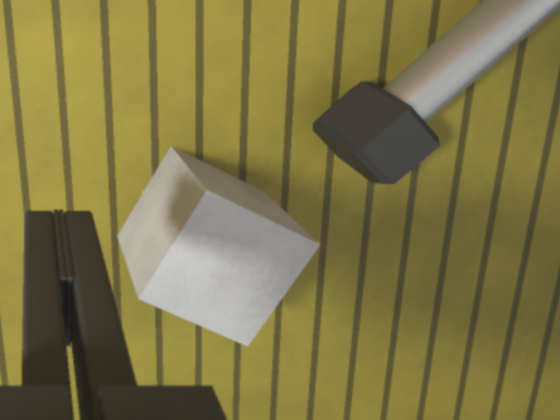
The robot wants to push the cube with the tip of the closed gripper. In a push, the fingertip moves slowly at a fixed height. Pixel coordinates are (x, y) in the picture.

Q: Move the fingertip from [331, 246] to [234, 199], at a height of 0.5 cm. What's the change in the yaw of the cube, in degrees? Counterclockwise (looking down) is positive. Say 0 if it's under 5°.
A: 30
